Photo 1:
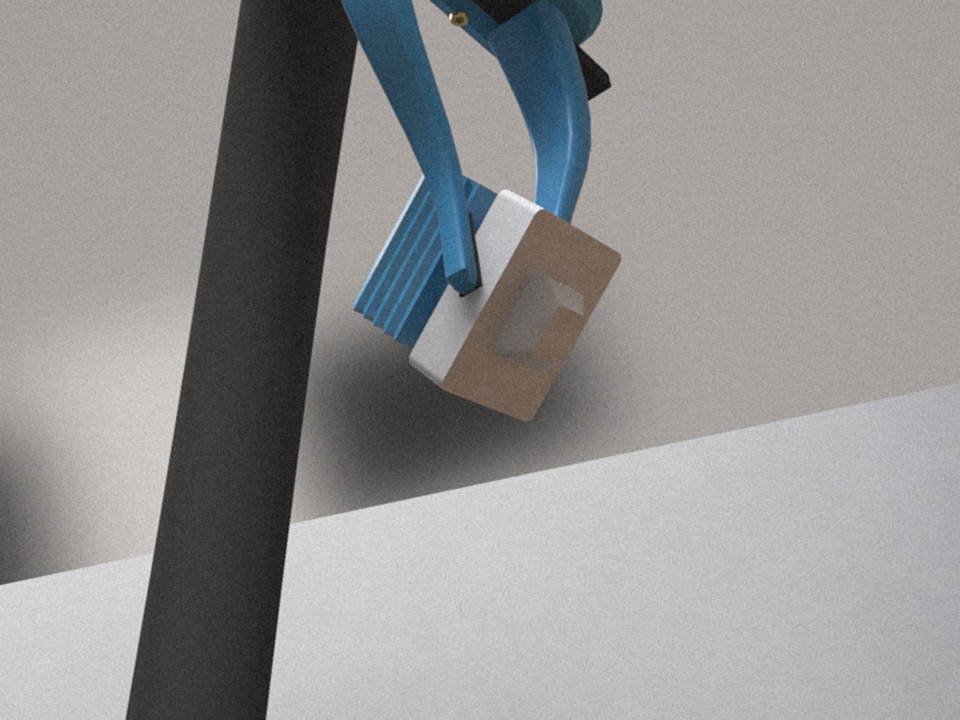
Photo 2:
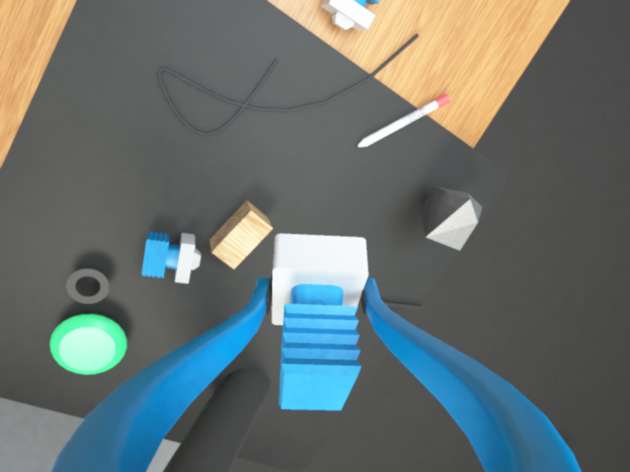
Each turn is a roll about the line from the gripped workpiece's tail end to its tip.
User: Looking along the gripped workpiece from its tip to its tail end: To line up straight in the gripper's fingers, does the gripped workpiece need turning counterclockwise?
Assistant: No
